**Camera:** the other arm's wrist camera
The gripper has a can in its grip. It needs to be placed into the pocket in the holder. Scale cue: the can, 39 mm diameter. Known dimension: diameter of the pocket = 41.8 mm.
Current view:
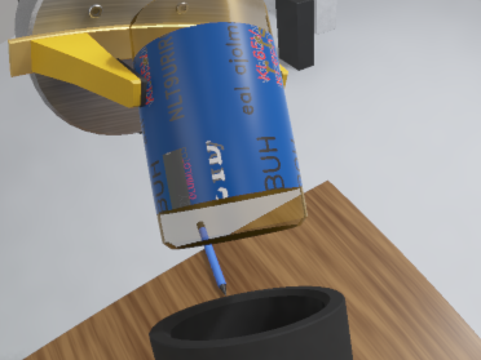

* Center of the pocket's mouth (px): (245, 310)
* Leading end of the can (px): (236, 236)
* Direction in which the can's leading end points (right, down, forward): [0.18, 0.97, 0.17]
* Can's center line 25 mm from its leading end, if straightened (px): (219, 144)
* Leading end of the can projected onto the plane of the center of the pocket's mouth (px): (249, 307)
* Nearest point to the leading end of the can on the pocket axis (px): (231, 237)

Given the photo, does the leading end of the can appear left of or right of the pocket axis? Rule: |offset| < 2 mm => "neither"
neither

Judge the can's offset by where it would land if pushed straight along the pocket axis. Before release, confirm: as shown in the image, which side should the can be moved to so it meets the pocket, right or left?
Left

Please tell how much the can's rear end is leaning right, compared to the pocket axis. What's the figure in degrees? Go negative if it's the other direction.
0

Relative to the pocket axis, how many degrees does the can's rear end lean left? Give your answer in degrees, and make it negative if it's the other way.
0

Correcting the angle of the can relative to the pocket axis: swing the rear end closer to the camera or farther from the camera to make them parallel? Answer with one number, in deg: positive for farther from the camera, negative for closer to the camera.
0
